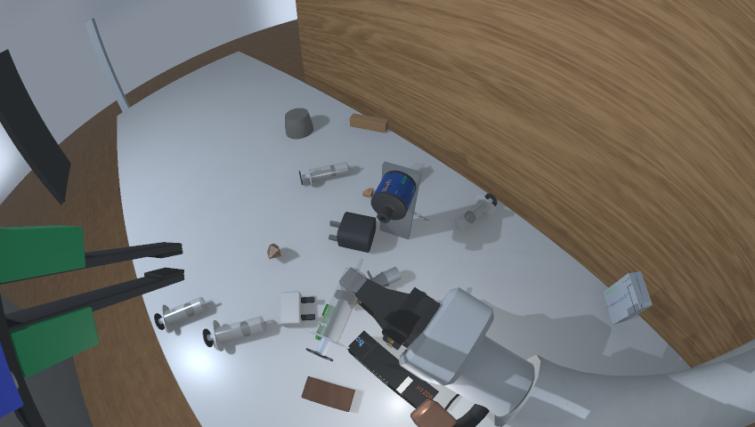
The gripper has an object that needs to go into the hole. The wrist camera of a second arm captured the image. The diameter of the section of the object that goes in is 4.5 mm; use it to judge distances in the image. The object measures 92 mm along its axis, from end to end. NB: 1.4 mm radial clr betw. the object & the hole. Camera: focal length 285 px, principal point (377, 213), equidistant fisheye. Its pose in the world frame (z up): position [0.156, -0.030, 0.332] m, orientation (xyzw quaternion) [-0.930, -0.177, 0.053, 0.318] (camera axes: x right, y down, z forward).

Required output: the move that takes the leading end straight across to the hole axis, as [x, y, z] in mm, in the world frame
[0.4, 0.0, -5.7]

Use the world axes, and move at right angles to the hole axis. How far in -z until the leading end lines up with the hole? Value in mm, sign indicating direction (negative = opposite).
5.7

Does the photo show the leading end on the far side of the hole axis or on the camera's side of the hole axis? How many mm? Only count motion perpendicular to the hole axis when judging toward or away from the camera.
Camera's side, 5.4 mm

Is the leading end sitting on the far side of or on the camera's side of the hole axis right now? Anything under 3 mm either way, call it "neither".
Camera's side

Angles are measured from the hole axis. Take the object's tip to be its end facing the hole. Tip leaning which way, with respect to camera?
Toward the camera.

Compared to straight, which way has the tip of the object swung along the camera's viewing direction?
Toward the camera

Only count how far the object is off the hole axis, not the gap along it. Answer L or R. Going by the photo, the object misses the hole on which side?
L

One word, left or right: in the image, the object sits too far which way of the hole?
left

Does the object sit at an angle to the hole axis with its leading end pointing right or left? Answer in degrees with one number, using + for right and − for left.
-1.9

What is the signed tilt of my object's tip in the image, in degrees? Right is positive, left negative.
-1.9°

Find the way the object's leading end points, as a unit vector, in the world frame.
[-0.01, 0.99, 0.12]

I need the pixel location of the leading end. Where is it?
(361, 259)

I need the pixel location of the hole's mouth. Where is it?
(382, 218)

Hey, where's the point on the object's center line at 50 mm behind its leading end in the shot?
(339, 310)

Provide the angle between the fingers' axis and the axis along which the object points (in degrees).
74.3 deg

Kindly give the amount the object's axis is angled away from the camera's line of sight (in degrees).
71.4 deg

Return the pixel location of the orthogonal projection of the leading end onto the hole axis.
(362, 262)

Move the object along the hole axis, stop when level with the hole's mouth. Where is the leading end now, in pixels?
(382, 215)
